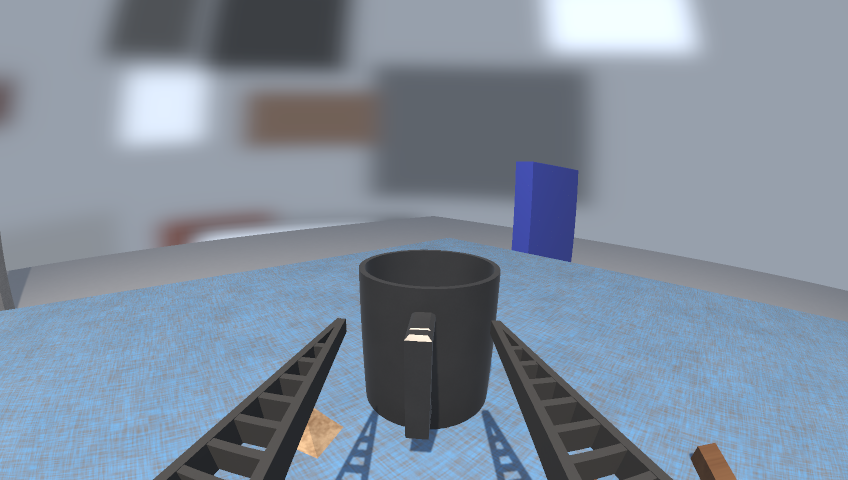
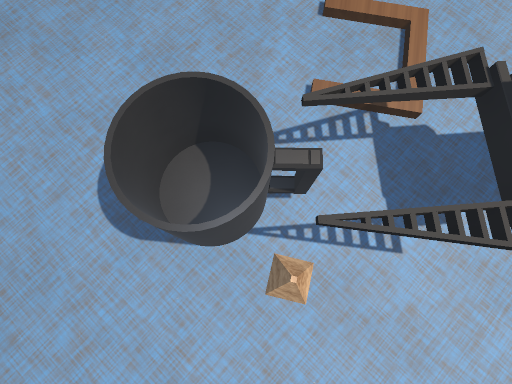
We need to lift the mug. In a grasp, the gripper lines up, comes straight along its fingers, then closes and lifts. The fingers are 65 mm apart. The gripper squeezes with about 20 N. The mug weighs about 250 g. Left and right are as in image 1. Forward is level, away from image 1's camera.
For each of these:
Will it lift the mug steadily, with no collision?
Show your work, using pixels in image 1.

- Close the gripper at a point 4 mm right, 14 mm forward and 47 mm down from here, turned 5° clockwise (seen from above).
Open fingertips: (366, 386) and (484, 393)
Their height above the table: 35 mm
Way in: clear.
The fingers overlap it by 22 mm from their tips.
Width at the pads: 11 mm
Once gripped, the pads press on it head-on.
Weight: about 250 g
Center of mass: (427, 346)
The pads can hold that.
Answer: Yes
